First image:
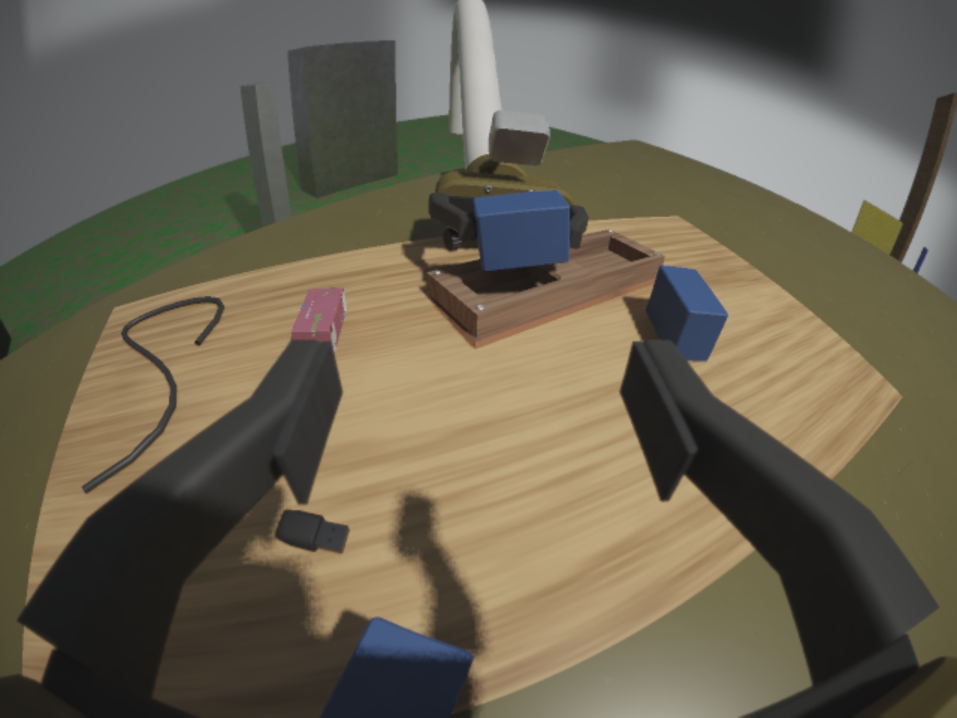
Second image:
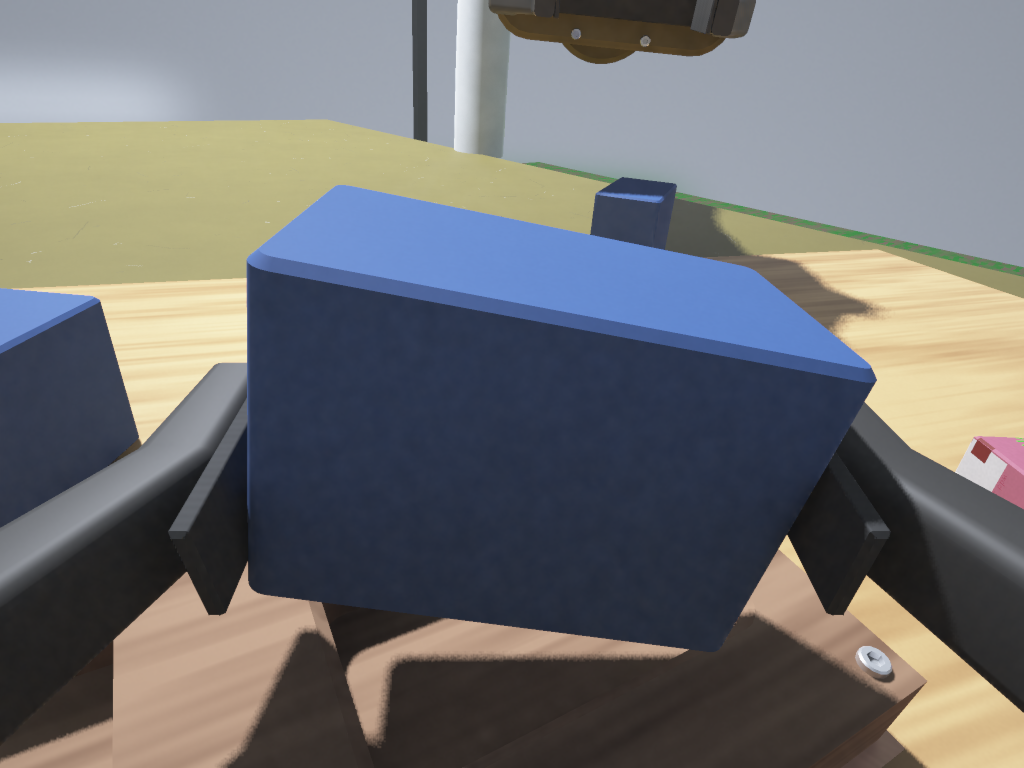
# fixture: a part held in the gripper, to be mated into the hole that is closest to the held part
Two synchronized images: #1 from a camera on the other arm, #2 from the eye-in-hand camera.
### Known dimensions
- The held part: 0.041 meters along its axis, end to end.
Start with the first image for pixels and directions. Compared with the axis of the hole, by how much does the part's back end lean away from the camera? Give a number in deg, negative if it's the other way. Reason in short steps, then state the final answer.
If it were straight, the part would be seen about 66° from end-on
It's seen about 62° from end-on
Its back end leans 66 - 62 = 4° toward the camera, so its leading end points away from the camera
=> -4
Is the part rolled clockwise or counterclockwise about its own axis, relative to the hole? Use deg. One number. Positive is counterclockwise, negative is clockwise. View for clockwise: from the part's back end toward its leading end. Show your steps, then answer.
Across its leading end, its midline runs from (481, 260) to (562, 252)
Matched to the hole, that would run from (488, 269) to (553, 244)
So it's rolled about 28° clockwise
=> -28
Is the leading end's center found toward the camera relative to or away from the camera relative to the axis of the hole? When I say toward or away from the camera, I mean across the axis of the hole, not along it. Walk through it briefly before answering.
The first image: leading end at (522, 256), hole at (510, 277)
The second image: leading end at (493, 533), hole at (535, 590)
Let g be the gap along the axis, d the offset away from the first image's camera, and s the offset to the right in the first image
s ≈ 7.4 mm
In the first image it looks 15.5 mm out along the axis: 0.89 g + 0.45 d - 0.01 s = 15.5
In the second image it looks 6.4 mm out along the axis: 0.63 g - 0.78 d - 0.02 s = 6.4
Solving: g = 15.4 mm, d = 4.1 mm
=> Away
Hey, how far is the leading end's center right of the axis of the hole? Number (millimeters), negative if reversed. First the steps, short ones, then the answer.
Leading end at (522, 256), hole at (510, 277)
Gap along the axis ≈ 15.4 mm
Pushed straight in, it lands at (521, 275)
Its miss has a component of 10.5 px right
Scale that way ≈ 1.42 px/mm
Offset = 10.5 / 1.42 = 7.4 mm
=> 7.4
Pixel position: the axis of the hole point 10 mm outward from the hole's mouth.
(511, 264)
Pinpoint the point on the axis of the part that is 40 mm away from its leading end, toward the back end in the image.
(519, 202)
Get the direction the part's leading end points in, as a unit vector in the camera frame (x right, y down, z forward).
[0.11, 0.75, 0.65]
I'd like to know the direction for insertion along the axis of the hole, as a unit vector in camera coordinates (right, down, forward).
[0.00, 0.80, 0.61]
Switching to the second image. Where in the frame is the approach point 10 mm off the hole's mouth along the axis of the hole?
(543, 548)
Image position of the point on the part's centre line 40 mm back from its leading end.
(563, 269)
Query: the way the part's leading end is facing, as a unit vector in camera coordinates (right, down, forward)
[-0.20, 0.86, 0.47]
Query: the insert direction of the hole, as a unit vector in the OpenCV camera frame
[-0.09, 0.84, 0.53]
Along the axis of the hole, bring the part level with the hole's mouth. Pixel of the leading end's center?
(485, 601)
